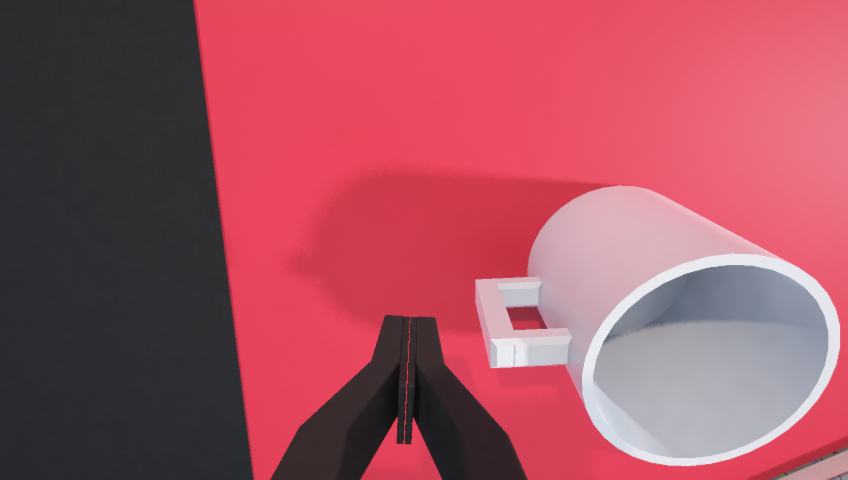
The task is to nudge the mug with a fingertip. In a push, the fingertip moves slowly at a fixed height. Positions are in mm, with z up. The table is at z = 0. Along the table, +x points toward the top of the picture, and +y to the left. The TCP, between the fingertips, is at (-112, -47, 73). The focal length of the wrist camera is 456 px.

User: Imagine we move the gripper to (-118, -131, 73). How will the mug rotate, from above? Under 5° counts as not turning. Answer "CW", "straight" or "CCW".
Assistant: straight

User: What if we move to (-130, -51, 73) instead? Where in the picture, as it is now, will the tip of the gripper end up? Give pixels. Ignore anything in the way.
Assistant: (420, 386)

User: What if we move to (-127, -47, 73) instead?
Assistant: (409, 379)

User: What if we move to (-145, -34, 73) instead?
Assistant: (374, 419)

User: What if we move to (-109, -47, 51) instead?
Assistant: (410, 302)
